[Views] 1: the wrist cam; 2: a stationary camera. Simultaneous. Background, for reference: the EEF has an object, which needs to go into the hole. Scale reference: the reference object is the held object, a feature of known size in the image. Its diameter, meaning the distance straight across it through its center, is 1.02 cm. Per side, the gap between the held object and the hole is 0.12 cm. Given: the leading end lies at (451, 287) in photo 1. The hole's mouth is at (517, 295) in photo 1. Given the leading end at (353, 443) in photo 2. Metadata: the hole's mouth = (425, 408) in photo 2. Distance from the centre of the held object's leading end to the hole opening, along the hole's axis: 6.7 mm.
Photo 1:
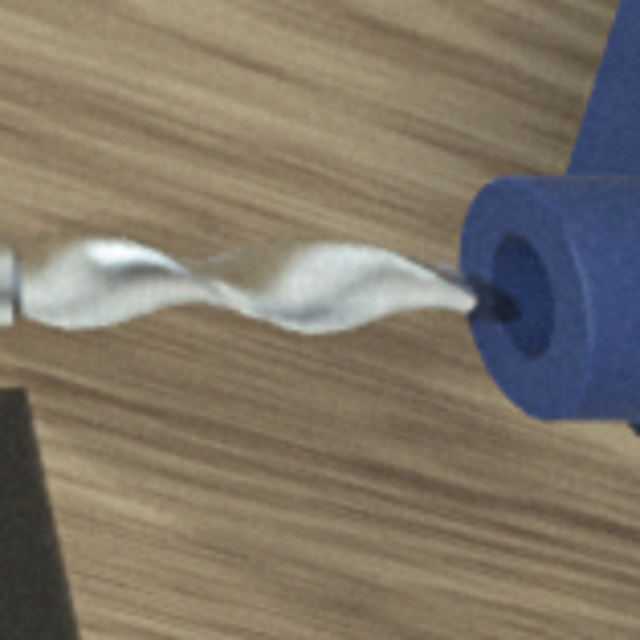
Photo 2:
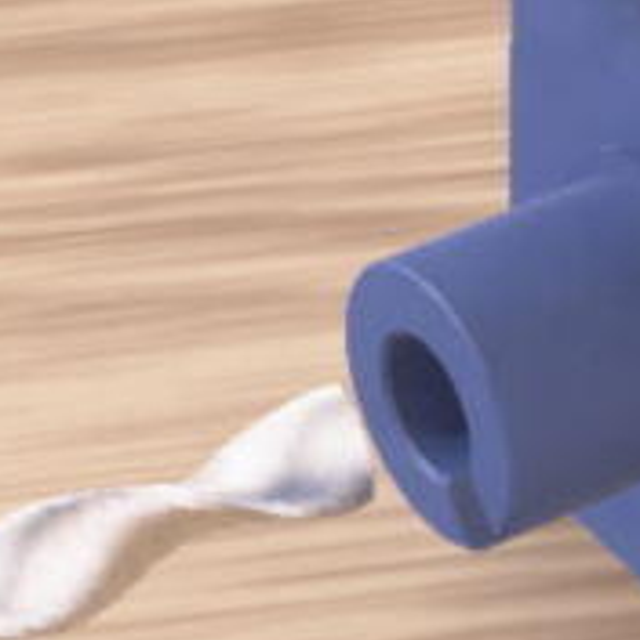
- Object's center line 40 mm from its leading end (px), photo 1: (79, 279)
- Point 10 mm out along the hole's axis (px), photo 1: (423, 295)
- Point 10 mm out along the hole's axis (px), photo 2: (320, 451)
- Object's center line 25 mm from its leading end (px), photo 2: (79, 556)
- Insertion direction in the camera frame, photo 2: [0.81, -0.38, 0.44]
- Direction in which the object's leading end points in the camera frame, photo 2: [0.82, -0.39, 0.42]
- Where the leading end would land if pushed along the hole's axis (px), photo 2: (423, 415)
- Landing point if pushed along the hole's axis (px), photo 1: (513, 287)
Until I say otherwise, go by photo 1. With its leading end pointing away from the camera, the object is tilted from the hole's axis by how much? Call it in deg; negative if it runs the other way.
0
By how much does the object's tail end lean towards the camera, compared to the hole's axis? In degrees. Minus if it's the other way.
0
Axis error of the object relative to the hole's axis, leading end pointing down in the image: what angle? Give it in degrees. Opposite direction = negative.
1
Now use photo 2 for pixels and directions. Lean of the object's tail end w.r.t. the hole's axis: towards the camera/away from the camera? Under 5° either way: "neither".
neither
